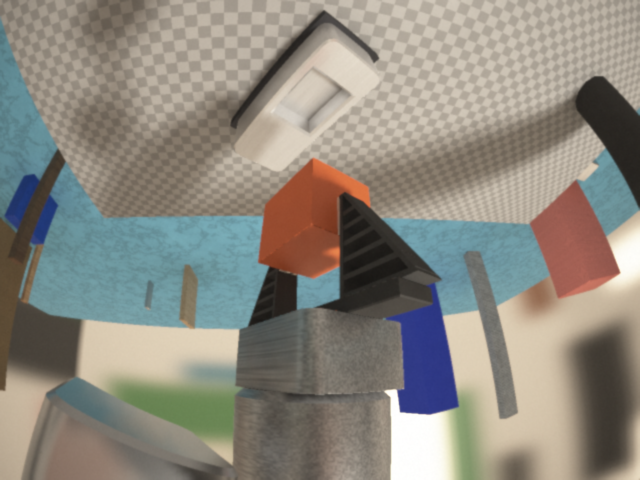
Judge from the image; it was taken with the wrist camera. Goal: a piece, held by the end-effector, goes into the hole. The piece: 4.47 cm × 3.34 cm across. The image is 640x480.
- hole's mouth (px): (311, 104)
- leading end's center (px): (314, 195)
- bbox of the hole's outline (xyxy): [272, 69, 351, 134]
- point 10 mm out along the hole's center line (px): (312, 111)
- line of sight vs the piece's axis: 52 degrees
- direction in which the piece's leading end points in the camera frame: [0.01, -0.88, 0.48]
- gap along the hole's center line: 91 mm
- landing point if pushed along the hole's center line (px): (305, 99)

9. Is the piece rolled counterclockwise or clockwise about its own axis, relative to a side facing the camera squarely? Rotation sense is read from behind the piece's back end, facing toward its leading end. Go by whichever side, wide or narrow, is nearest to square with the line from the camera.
clockwise

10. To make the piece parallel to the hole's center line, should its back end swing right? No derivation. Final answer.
yes

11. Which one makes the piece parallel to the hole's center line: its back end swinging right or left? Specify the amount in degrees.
6 degrees right

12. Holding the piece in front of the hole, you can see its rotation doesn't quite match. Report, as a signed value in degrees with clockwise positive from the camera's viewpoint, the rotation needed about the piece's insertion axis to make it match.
+4 degrees

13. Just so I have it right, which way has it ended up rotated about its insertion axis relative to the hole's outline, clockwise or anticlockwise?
Anticlockwise

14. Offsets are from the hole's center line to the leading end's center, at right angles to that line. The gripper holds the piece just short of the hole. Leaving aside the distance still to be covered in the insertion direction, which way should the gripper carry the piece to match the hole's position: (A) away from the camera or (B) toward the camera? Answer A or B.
A

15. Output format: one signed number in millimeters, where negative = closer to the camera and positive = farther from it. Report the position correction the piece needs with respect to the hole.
5
